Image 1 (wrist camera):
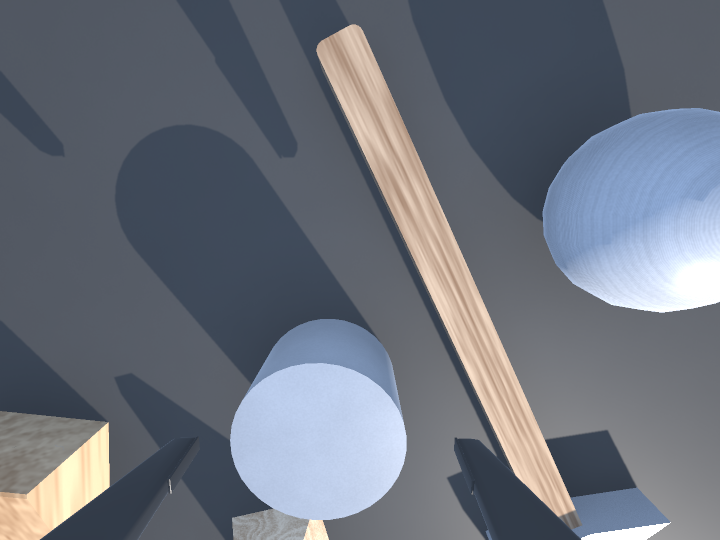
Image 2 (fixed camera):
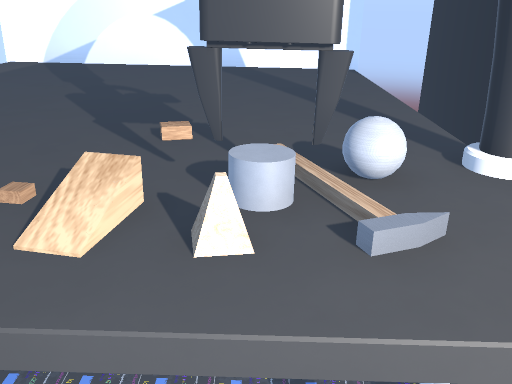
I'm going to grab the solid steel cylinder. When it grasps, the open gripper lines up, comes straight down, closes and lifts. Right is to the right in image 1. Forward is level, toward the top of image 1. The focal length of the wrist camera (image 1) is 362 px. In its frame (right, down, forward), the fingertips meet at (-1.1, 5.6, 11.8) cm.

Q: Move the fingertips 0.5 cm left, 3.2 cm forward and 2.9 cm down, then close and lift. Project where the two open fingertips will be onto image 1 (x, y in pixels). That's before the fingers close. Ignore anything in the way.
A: (211, 318) and (426, 319)

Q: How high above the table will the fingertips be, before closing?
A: 2.5 cm

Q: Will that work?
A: No
